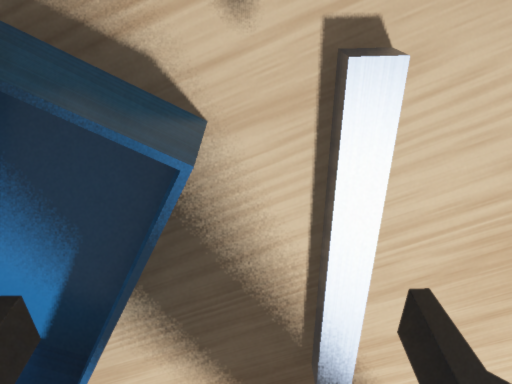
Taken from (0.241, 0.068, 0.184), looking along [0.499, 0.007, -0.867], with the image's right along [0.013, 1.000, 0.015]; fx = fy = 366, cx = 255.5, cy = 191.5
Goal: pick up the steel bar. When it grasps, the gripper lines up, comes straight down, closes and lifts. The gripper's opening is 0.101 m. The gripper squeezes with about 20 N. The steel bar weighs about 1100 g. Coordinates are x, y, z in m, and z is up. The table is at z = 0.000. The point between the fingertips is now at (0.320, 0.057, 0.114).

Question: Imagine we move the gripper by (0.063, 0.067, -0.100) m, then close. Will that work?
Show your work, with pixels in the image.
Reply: Open fingertips: (265, 255) and (434, 253)
Their height above the table: 0.014 m
Way in: clear.
The fingers overlap it by 0.008 m from their tips.
Width at the pads: 0.025 m
Once gripped, the pads press on it head-on.
Weight: about 1100 g
Center of mass: (345, 257), 0.004 m horizontally from the middle of where it's gripped
The pads can hold that.
Answer: Yes

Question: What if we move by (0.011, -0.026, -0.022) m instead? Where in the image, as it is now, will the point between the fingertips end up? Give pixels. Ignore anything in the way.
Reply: (148, 290)

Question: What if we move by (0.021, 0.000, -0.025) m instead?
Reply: (226, 299)
